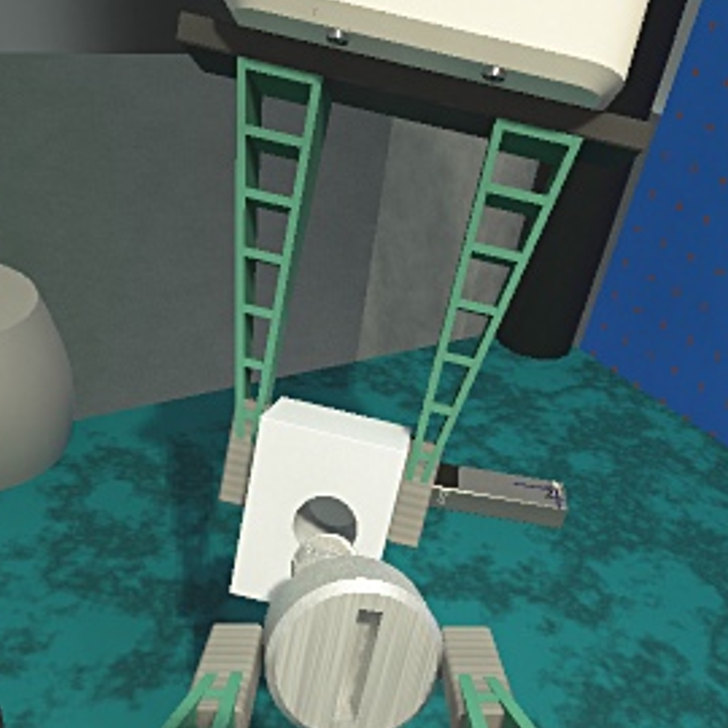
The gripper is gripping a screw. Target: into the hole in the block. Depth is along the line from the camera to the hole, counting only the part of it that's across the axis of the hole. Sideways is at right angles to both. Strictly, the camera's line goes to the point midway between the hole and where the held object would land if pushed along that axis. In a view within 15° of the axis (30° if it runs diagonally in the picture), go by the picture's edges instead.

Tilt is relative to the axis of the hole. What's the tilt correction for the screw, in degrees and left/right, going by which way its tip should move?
11.5° right

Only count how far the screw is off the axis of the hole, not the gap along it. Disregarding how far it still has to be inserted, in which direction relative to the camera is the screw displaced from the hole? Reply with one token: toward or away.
toward

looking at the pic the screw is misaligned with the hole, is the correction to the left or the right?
to the left

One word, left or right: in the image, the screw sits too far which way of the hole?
right

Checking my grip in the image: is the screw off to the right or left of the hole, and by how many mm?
Right, 3.3 mm

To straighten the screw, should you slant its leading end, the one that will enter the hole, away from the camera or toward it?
toward

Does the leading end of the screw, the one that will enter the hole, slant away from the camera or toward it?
away

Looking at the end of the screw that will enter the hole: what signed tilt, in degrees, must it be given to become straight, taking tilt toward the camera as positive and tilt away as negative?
6.2°
